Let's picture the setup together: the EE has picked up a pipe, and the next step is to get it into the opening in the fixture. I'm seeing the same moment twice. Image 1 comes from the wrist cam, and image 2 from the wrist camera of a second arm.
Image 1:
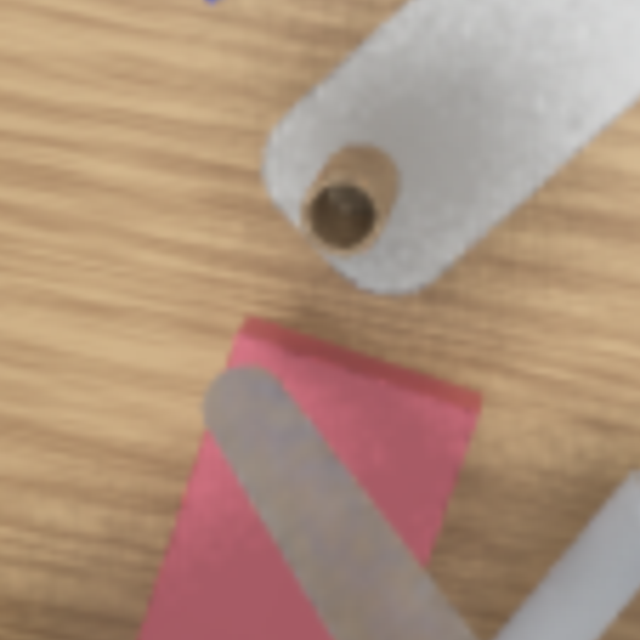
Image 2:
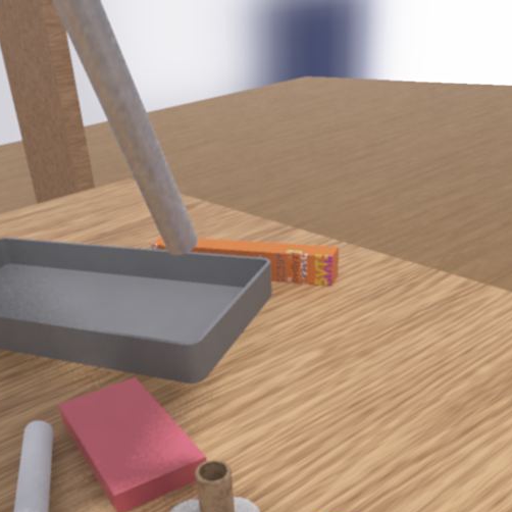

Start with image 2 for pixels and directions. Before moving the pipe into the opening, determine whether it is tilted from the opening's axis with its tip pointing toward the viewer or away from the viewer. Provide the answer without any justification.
Away
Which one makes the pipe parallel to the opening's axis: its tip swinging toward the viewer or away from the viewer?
Toward
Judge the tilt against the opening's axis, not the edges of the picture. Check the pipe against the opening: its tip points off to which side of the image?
Right
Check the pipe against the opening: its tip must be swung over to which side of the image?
Left
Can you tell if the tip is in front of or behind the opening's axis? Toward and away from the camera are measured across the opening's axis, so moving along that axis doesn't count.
Behind
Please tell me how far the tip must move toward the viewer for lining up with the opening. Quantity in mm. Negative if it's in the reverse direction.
2.4
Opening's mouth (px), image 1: (342, 215)
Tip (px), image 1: (244, 406)
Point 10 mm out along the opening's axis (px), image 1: (333, 230)
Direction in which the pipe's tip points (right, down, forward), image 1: [-0.35, -0.19, 0.92]
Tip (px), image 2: (182, 244)
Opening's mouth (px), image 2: (213, 471)
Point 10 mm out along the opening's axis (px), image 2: (210, 449)
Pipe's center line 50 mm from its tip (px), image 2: (109, 75)
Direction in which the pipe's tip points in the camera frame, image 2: [0.33, 0.64, 0.69]
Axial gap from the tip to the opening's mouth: 83.5 mm
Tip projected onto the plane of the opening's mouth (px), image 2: (208, 467)
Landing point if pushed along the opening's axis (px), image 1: (339, 234)
